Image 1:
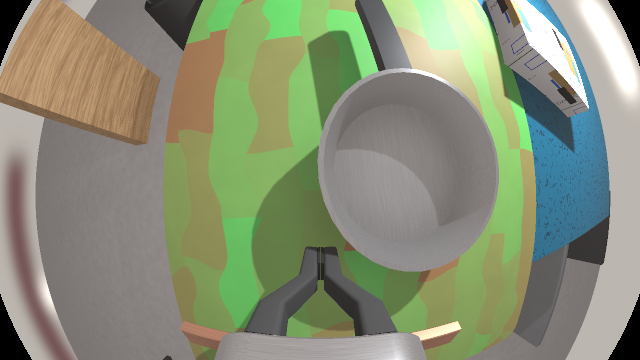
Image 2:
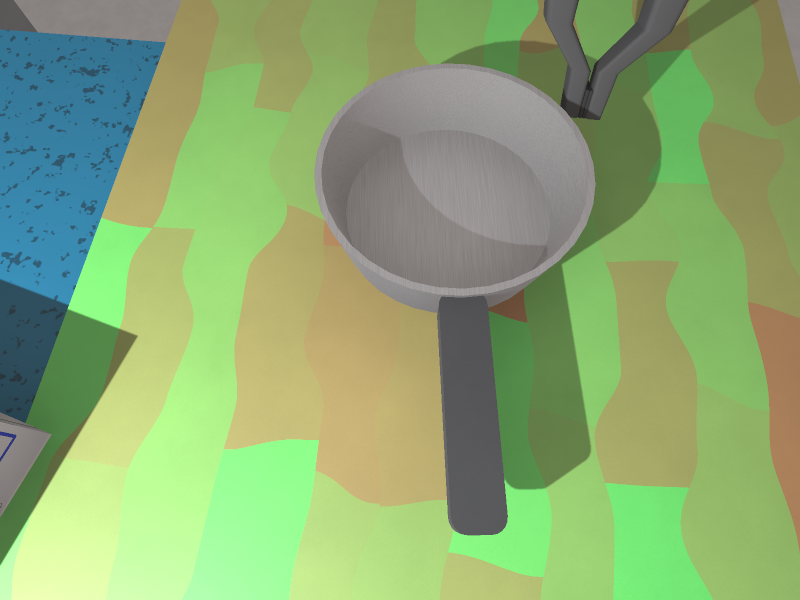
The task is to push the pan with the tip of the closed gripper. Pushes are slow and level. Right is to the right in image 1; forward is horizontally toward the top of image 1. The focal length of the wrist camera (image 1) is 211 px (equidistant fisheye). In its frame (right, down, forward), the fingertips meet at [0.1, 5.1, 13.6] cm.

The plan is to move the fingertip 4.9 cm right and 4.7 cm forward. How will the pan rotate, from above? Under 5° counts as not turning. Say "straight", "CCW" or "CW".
straight

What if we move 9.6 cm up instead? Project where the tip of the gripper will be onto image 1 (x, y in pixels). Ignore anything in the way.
[320, 357]
